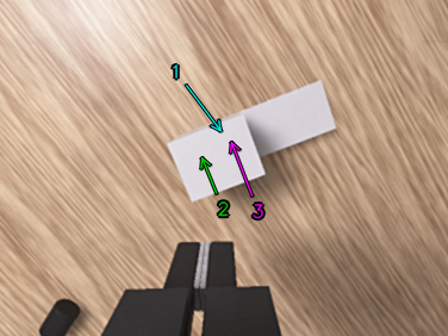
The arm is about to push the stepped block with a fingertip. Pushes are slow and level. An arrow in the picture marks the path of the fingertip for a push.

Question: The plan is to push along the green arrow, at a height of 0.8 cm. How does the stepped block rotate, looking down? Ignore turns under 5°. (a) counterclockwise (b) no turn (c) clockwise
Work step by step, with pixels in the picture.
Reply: The push goes from [216, 193] to [202, 158].
In the picture, it goes mostly up.
The center of mass is at [231, 145]. Projected to the push's height, it's at [230, 141].
The push's line passes left of the center of mass.
Pushing up, left of the center of mass, turns it clockwise.
Answer: c
